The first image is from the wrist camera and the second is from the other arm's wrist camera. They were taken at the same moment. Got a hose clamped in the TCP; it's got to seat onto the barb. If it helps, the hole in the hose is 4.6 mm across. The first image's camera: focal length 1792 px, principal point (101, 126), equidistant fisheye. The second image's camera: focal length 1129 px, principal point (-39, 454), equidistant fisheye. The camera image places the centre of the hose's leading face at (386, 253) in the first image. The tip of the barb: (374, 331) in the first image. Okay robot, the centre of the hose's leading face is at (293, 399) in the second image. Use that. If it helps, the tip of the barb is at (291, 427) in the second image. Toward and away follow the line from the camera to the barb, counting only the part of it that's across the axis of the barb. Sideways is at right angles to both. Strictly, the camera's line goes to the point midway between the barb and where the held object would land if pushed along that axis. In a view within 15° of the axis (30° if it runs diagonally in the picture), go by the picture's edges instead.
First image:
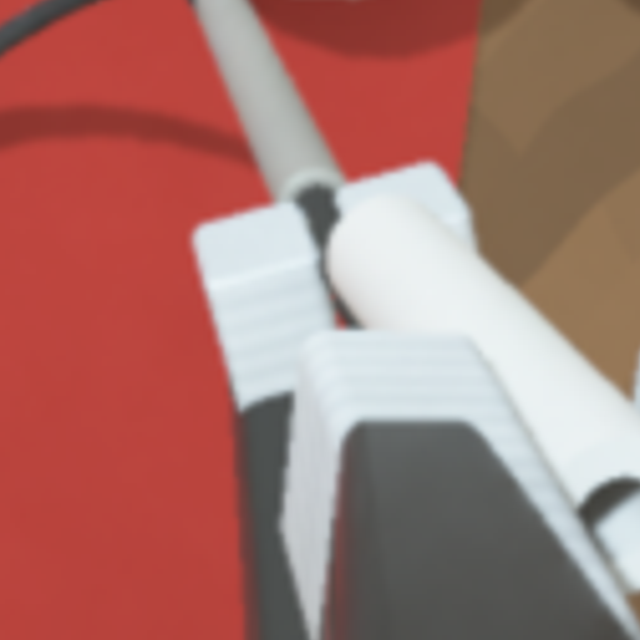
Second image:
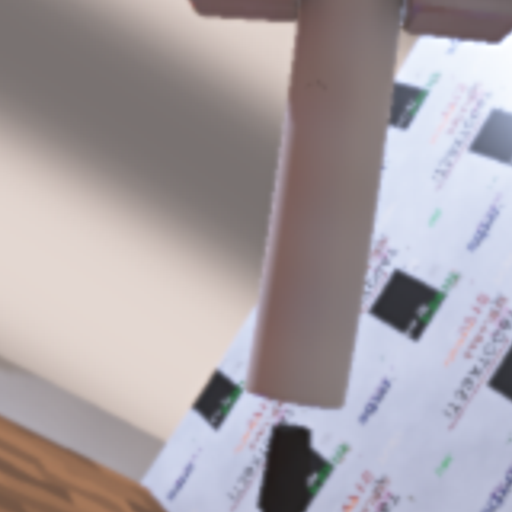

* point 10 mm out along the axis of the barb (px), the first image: (401, 387)
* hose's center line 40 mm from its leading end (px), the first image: (587, 484)
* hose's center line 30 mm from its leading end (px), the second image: (345, 51)
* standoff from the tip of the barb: 1 mm
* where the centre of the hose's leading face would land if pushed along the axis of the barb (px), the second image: (292, 413)
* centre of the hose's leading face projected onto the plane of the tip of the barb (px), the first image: (383, 247)
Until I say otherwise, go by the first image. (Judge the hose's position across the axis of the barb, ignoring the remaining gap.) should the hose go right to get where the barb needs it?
no
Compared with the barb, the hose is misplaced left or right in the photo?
Right
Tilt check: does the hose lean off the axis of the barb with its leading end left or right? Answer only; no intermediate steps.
left
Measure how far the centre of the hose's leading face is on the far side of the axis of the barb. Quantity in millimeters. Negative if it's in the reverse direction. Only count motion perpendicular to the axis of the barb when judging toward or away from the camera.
-6
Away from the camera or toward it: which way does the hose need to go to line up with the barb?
away
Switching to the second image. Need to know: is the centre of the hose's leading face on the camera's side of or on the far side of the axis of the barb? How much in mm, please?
far side, 6 mm
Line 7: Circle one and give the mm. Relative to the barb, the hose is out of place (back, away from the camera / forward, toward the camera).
Back, away from the camera, 6 mm
